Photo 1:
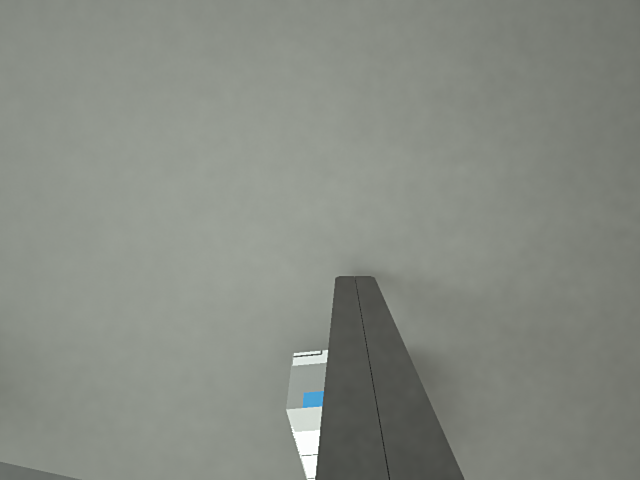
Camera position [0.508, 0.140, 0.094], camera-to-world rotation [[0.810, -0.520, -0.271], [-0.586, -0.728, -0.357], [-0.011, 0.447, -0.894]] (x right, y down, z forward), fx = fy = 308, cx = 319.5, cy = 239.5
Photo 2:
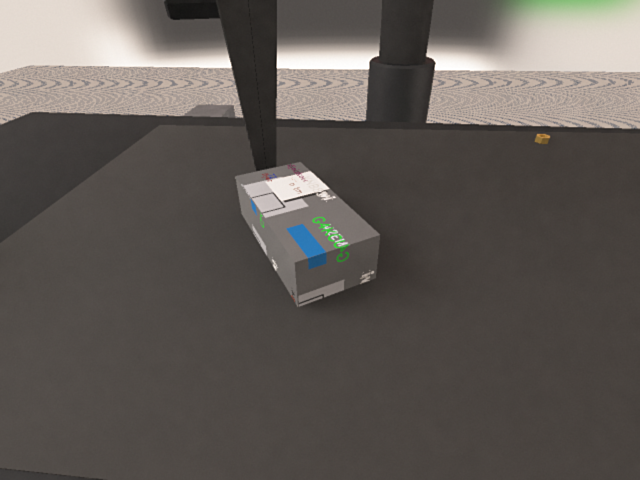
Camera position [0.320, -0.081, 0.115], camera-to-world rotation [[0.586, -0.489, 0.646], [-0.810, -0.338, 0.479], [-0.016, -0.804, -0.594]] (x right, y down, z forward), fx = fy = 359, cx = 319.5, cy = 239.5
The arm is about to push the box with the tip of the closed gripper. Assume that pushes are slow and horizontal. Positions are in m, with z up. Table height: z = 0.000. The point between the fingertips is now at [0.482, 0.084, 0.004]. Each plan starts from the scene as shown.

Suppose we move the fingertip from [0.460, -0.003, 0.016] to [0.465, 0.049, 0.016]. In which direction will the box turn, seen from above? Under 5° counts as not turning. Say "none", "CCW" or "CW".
CCW

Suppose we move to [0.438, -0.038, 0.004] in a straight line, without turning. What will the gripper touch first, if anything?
The box

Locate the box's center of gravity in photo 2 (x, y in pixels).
[299, 222]
